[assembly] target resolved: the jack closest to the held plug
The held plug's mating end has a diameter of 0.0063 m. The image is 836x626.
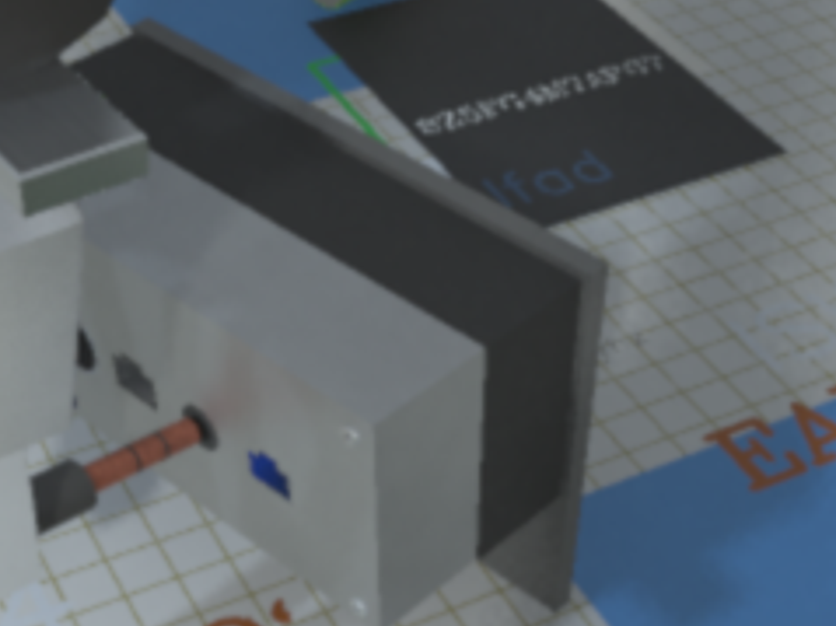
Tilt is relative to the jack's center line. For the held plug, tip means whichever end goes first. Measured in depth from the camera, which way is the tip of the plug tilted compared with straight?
Away from the camera
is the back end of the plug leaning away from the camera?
no
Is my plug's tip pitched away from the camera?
Yes.
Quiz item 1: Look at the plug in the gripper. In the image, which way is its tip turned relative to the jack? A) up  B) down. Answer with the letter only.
B
